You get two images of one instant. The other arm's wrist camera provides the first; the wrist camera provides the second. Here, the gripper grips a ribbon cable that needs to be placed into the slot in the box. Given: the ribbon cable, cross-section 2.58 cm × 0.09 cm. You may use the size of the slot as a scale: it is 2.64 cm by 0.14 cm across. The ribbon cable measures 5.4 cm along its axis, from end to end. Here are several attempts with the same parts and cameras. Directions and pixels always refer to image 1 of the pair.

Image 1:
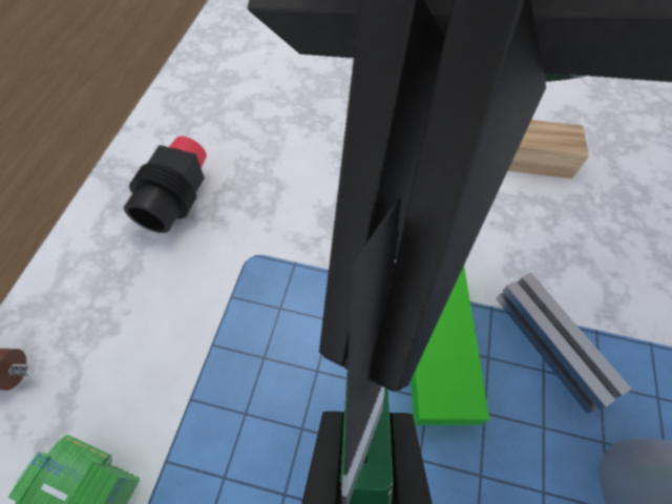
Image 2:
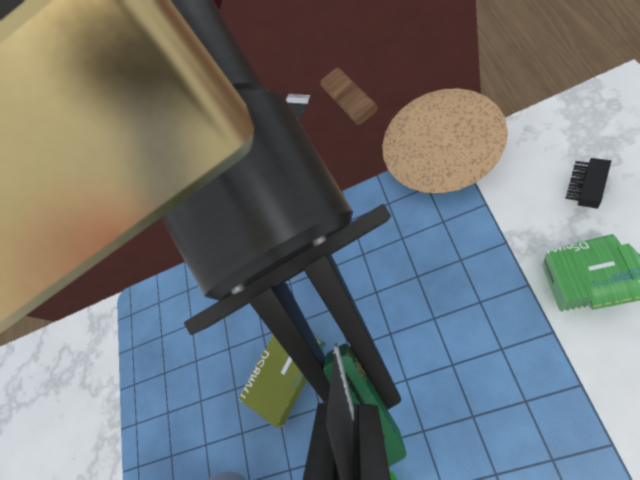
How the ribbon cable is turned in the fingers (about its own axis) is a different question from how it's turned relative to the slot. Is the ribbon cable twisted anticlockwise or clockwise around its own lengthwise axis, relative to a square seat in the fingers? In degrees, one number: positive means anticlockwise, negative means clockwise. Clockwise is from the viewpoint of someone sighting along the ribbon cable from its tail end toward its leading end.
14
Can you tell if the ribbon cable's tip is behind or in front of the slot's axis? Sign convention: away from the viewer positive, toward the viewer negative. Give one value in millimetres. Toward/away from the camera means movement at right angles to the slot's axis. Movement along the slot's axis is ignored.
-12.9

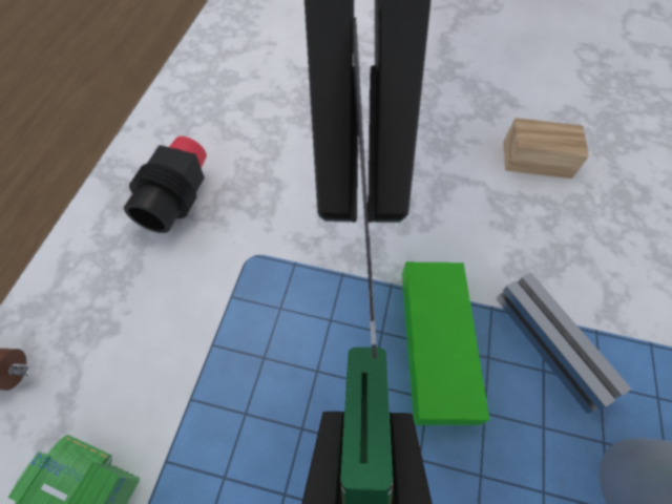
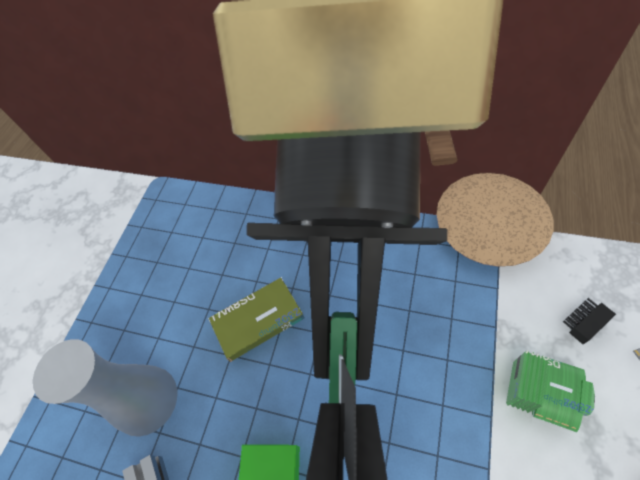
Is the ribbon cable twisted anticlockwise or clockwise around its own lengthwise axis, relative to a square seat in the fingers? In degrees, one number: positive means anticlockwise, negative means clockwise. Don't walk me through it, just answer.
1
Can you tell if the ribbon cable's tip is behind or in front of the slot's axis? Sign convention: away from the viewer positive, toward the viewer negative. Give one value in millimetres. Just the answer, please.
1.9

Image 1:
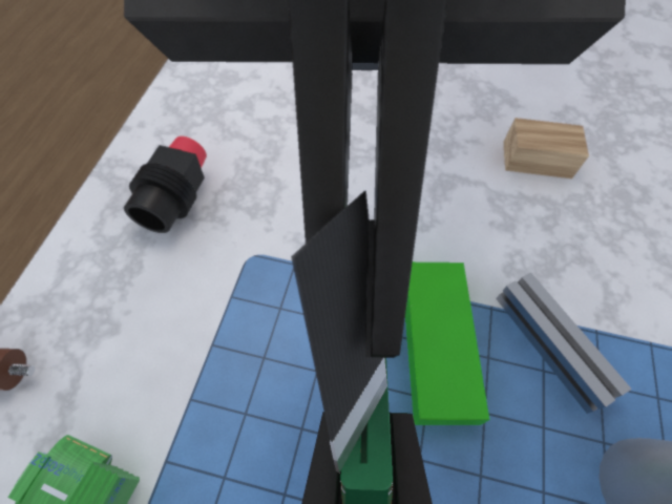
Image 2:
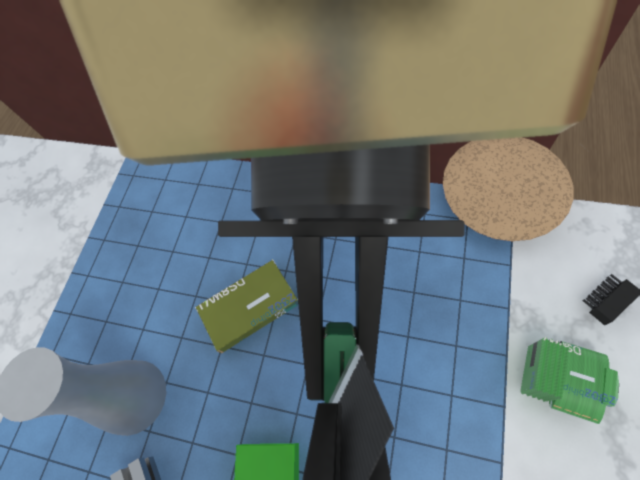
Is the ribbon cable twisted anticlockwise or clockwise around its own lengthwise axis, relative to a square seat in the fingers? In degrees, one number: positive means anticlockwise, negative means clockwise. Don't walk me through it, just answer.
-25
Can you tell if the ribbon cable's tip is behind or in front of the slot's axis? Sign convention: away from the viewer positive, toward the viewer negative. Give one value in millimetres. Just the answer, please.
-4.0

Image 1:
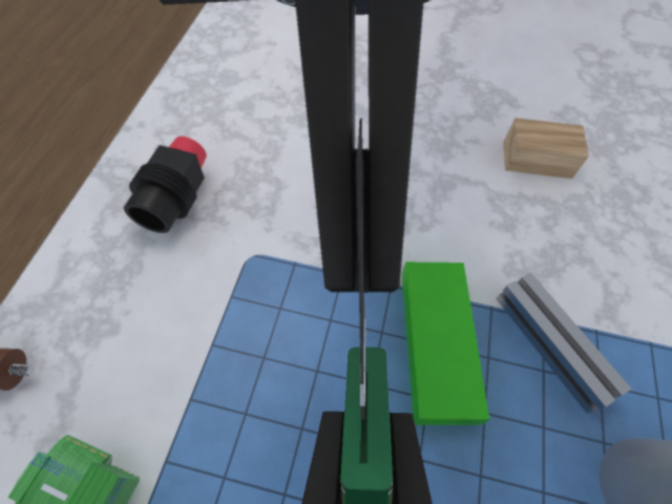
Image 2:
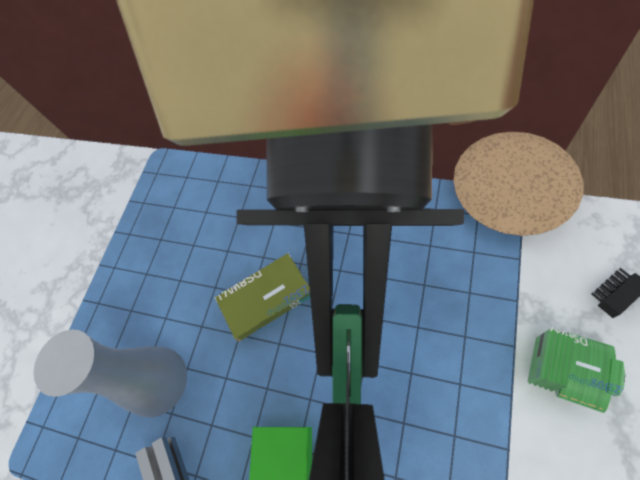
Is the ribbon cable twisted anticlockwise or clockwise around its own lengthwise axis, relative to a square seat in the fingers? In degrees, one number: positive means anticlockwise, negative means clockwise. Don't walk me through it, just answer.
0
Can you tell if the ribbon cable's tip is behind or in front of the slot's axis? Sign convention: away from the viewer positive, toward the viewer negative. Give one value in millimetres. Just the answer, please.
0.0

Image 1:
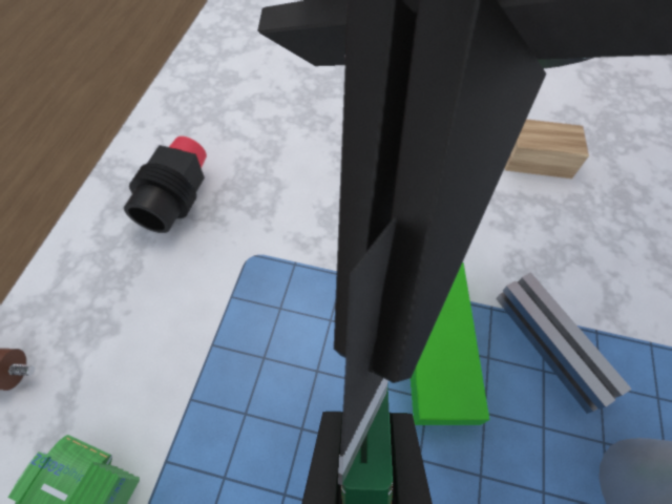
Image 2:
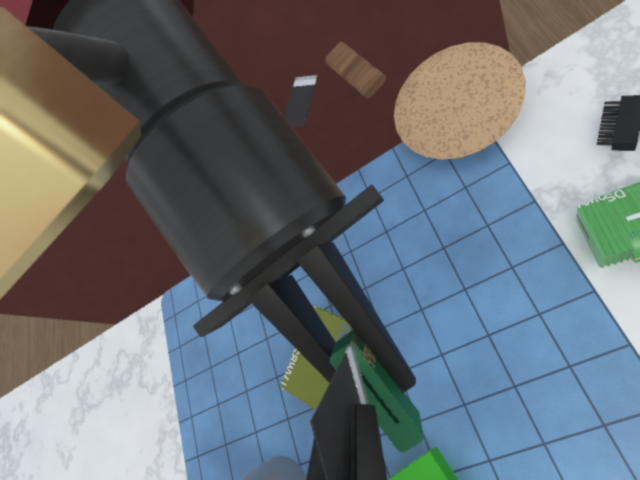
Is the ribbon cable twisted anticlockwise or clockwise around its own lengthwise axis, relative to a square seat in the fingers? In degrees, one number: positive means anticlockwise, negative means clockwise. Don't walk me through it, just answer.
16
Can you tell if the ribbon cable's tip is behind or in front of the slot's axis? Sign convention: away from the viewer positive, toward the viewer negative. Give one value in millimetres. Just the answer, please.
-7.2

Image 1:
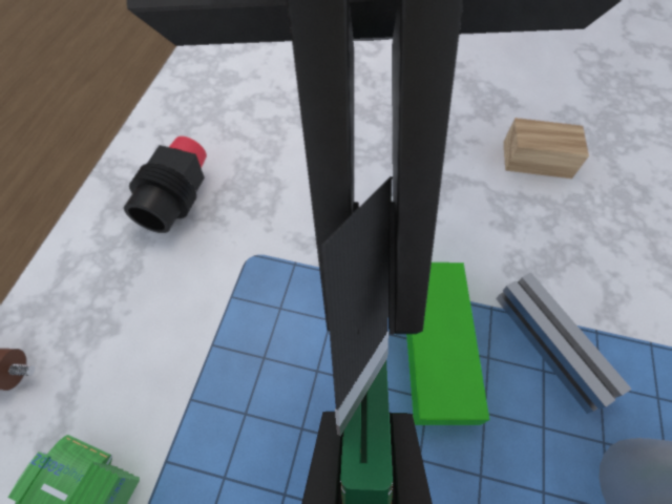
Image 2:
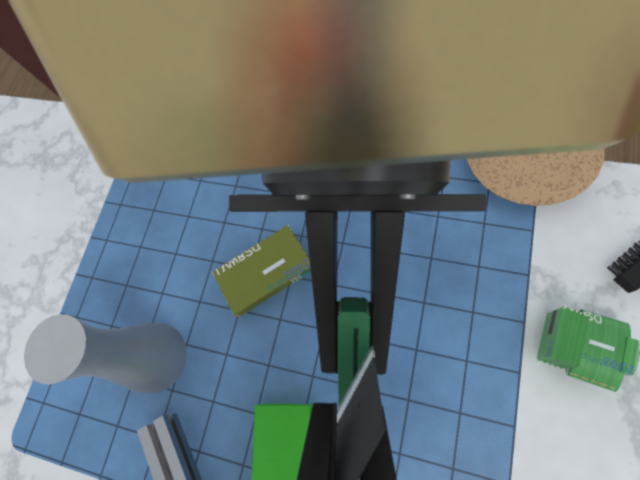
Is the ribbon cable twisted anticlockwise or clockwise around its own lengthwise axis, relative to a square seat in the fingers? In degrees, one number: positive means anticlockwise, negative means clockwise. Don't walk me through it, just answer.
-27
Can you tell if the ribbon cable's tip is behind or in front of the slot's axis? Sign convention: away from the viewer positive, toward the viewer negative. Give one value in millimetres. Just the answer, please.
4.3
